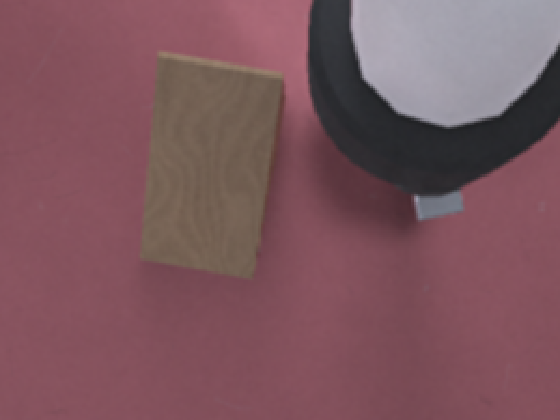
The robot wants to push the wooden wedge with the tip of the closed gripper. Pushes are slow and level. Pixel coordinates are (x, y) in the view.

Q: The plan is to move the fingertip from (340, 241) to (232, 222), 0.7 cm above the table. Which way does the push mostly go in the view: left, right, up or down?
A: left

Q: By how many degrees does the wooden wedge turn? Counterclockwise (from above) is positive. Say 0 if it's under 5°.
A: -22
